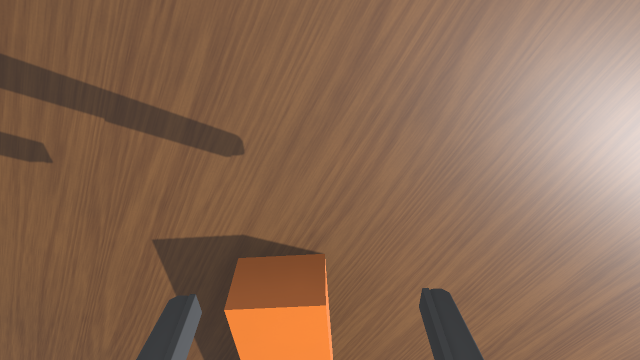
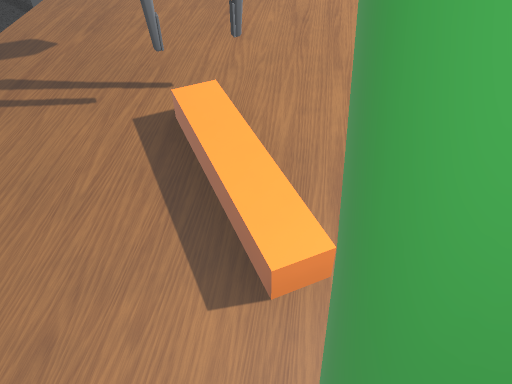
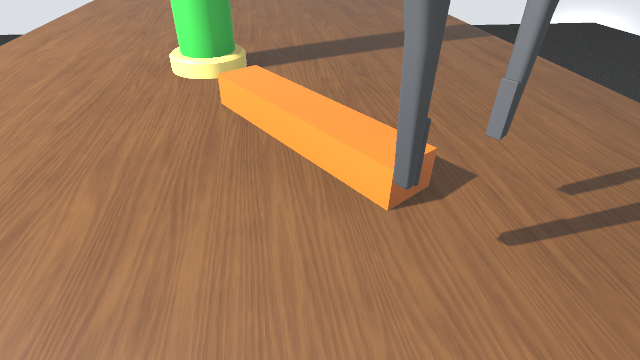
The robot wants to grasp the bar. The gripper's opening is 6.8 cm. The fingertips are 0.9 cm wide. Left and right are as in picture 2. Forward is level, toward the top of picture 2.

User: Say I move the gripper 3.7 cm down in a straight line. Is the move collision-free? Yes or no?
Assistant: Yes
